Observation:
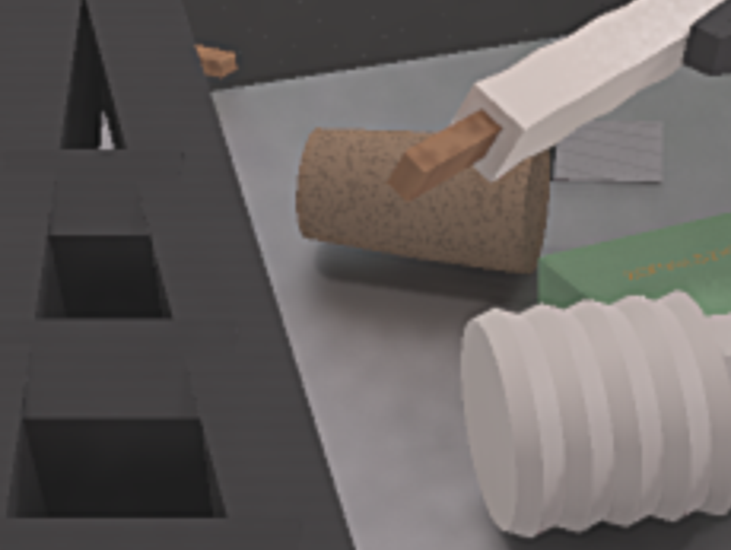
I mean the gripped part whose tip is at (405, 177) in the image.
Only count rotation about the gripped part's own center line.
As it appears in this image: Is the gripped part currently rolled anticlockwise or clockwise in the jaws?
clockwise
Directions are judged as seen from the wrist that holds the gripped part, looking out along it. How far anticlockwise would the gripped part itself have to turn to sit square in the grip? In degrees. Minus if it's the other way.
-19
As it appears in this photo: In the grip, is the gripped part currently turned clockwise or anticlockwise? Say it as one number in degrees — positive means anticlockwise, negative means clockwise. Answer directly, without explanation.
-19
